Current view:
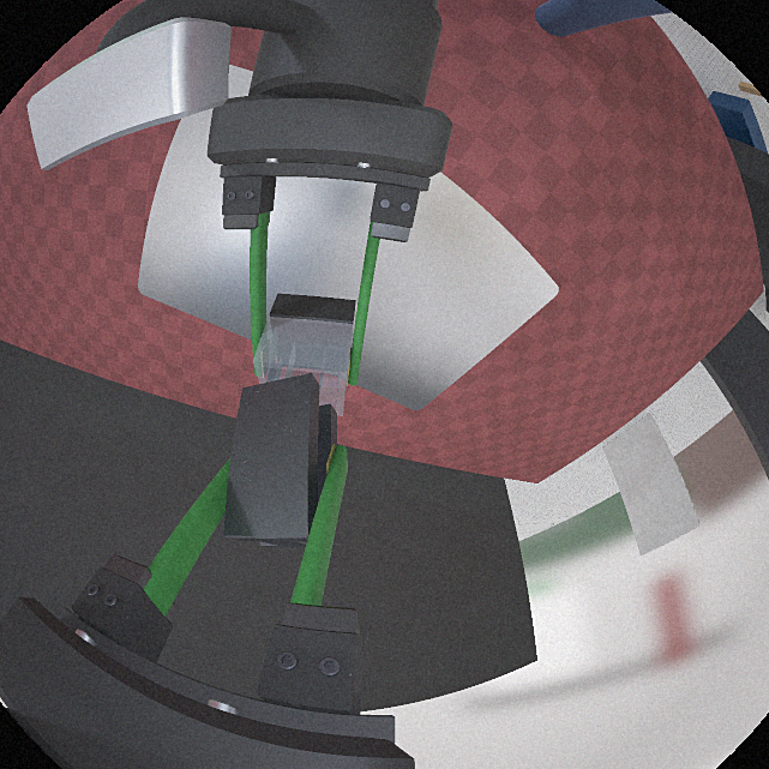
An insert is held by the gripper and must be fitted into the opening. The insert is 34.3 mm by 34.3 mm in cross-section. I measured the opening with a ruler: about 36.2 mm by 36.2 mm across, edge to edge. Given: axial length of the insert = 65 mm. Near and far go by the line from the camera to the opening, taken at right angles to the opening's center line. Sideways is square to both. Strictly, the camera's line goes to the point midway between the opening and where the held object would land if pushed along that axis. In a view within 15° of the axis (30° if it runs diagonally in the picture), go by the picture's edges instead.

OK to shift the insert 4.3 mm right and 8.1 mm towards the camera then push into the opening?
Not yet. That move goes the wrong way. Swing the insert's back end 5 degrees left and 3 degrees away from the camera, pivoting on its tip. Twist it 20 degrees clockwise, as seen from its back end. Move the insert 4.3 mm right and 8.1 mm away from the camera. Then guide it straight in.

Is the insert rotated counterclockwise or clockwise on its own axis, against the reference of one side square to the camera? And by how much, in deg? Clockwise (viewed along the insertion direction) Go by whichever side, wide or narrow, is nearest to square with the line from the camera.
28 degrees counterclockwise

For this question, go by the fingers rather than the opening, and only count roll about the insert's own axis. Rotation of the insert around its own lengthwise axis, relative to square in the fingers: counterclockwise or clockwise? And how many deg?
10 degrees counterclockwise
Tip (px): (291, 400)
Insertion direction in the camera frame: [0.01, -0.87, 0.50]
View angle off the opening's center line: 59 degrees
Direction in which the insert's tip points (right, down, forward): [-0.09, -0.85, 0.51]
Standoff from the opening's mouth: 10.4 mm
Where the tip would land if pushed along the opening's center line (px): (295, 381)
